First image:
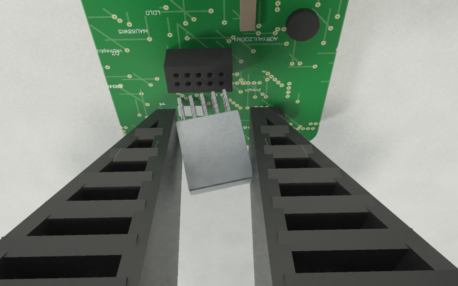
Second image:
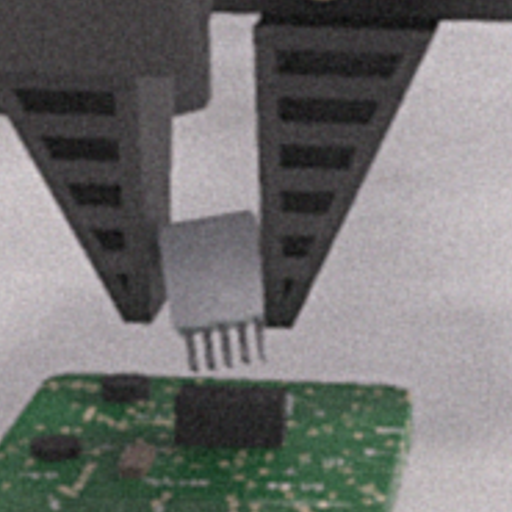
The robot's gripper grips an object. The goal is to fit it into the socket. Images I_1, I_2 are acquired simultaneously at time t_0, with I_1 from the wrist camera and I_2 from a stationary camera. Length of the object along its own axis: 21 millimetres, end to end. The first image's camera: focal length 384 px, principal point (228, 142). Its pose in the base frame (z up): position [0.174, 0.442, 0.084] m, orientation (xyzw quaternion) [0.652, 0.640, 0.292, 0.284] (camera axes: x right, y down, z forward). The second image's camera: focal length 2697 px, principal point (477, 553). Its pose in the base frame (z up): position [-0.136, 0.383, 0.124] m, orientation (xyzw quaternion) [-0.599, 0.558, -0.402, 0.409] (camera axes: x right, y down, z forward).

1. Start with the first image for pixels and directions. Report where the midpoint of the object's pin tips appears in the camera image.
(201, 96)

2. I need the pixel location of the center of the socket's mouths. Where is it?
(199, 79)

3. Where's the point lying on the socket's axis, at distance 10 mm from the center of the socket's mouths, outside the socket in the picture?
(197, 109)

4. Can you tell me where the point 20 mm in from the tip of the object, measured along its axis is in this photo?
(220, 181)

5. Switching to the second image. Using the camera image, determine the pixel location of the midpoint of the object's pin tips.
(229, 366)

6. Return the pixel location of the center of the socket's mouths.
(231, 393)

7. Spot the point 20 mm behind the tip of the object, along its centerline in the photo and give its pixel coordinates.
(209, 229)

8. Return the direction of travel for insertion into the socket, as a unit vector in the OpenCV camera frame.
[-0.02, 0.94, 0.34]

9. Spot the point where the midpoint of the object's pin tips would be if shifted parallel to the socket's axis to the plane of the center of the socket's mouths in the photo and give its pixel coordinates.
(229, 388)

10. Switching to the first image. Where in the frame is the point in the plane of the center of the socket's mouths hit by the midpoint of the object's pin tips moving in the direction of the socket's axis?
(202, 86)

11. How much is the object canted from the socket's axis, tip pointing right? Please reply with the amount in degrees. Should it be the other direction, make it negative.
-14

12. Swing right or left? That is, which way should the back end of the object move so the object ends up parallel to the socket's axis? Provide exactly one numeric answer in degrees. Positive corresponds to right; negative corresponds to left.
-14

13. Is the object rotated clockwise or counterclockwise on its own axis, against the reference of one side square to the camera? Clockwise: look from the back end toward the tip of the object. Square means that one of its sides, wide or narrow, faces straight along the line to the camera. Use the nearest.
clockwise

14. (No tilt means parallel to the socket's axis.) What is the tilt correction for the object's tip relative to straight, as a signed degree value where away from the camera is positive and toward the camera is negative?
+25°

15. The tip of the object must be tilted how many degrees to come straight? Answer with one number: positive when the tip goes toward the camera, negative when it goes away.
-25°

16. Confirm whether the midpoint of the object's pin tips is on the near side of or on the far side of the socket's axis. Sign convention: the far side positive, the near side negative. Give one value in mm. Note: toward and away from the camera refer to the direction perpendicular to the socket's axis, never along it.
2.0

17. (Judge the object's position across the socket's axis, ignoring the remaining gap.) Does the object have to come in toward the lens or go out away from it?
in

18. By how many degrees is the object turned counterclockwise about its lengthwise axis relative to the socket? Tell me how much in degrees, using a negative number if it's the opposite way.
0
